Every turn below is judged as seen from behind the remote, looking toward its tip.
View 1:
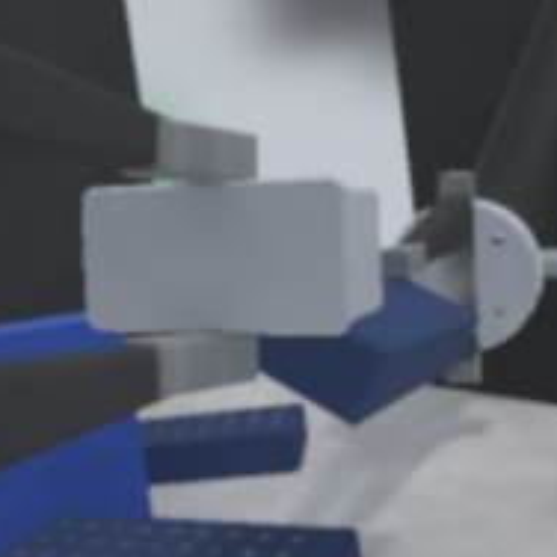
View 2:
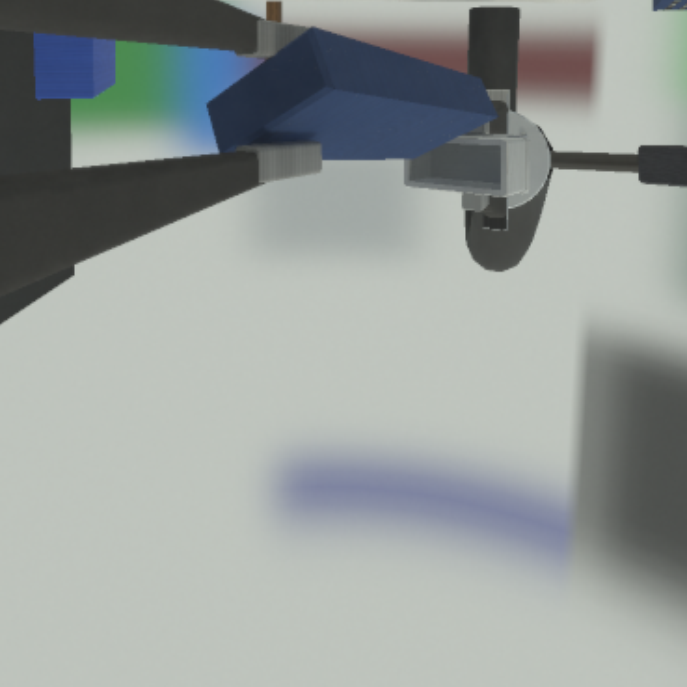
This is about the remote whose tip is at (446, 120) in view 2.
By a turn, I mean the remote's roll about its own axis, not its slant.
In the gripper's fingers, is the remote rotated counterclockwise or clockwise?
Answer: Counterclockwise
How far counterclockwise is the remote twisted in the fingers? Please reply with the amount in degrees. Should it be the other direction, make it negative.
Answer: 27
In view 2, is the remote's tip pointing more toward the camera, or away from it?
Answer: Away
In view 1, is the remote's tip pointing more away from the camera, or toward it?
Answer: Toward
